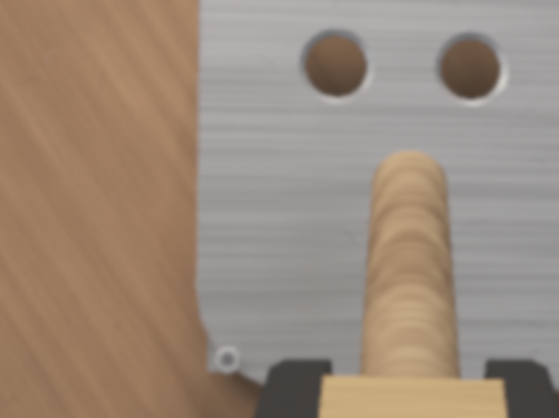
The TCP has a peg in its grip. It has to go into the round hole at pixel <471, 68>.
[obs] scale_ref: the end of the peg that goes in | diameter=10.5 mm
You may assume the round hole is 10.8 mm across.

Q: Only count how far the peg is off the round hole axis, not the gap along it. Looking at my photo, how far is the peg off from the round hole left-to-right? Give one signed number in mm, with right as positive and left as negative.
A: -15.5 mm
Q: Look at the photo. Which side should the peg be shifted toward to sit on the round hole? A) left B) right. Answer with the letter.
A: B
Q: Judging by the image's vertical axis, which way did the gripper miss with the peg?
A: Down
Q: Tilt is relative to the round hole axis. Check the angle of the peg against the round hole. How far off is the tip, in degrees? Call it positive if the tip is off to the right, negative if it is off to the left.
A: +6°
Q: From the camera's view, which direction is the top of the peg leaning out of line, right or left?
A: Left
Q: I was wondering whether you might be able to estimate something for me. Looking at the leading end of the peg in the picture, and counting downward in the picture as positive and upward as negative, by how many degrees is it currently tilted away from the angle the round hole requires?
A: -29°
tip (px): (409, 185)
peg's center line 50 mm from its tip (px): (410, 382)
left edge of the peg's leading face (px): (371, 183)
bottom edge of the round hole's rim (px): (471, 99)
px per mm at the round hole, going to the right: 5.7
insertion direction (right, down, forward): [-0.11, 0.07, 0.99]
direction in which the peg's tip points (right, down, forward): [0.01, -0.43, 0.90]
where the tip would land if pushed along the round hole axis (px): (382, 206)
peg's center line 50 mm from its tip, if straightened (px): (469, 139)
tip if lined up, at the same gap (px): (517, 17)
